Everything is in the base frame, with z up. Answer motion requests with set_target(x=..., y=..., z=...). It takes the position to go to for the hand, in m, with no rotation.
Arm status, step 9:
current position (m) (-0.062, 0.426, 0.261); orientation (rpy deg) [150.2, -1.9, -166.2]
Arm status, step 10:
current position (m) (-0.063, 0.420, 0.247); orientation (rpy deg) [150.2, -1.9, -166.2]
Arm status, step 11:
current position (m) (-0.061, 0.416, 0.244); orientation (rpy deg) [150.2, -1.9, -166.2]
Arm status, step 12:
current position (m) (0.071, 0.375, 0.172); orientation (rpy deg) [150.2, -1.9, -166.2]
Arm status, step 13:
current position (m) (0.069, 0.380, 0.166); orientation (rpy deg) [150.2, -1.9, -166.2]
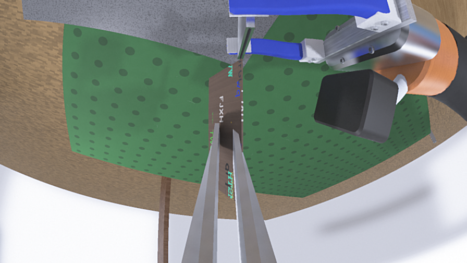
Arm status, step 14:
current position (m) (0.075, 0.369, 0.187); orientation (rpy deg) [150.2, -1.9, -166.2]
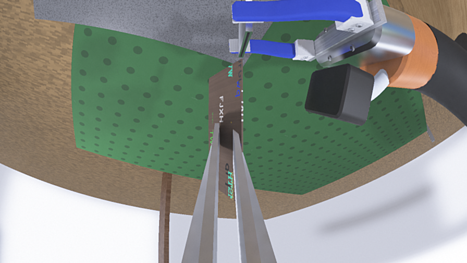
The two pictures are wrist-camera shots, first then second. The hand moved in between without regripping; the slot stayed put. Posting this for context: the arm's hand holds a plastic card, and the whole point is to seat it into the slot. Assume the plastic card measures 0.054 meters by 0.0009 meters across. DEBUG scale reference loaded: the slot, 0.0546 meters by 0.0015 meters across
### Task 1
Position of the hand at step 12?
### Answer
(0.071, 0.375, 0.172)
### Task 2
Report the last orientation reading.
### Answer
[150.2, -1.9, -166.2]
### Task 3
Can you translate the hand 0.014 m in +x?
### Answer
set_target(x=0.089, y=0.369, z=0.187)
